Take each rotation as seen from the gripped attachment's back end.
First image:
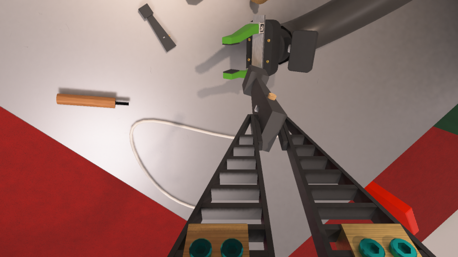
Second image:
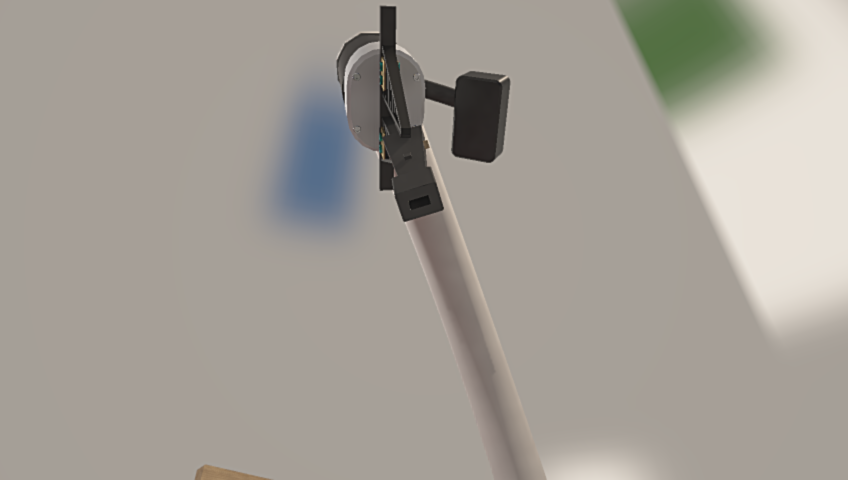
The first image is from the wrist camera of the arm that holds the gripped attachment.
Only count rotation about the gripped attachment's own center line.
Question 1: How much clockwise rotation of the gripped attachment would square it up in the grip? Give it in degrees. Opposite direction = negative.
-18
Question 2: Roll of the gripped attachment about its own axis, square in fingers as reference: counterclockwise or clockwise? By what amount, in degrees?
18 degrees clockwise
